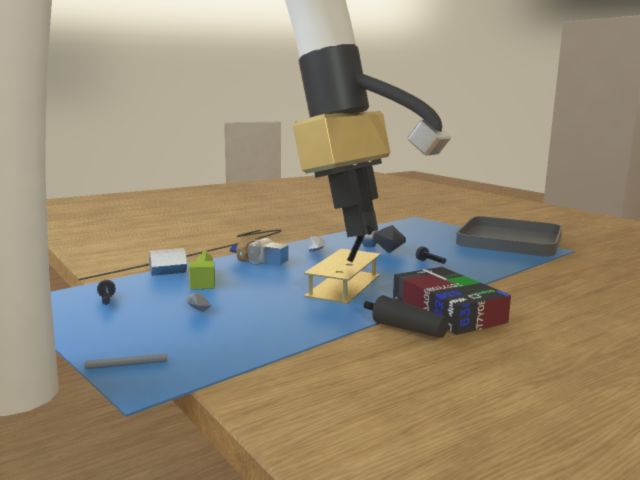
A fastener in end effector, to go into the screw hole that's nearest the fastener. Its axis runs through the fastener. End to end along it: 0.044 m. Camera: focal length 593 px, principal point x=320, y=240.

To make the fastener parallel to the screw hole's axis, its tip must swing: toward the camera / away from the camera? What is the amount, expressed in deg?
Can't tell exactly from this view: probably between 4° toward and 26° away. I'd look again from closer, or from another side.
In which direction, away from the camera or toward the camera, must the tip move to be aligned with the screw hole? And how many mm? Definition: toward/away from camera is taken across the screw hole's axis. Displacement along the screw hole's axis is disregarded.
Unclear from this view: somewhere between 7.0 mm toward and 10.0 mm away. I'd look again from closer, or from another side.
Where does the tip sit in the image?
x=349, y=261
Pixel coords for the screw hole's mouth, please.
x=349, y=264
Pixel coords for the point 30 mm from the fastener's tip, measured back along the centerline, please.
x=360, y=237
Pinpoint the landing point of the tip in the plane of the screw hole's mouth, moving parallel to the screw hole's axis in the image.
x=349, y=266
